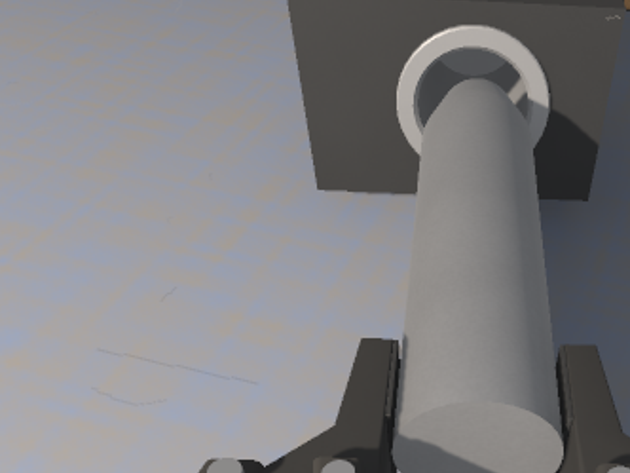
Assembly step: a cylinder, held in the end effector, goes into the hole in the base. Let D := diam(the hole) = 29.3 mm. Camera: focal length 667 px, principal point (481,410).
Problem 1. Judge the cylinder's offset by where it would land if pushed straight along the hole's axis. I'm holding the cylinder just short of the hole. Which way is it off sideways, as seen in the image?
Right.
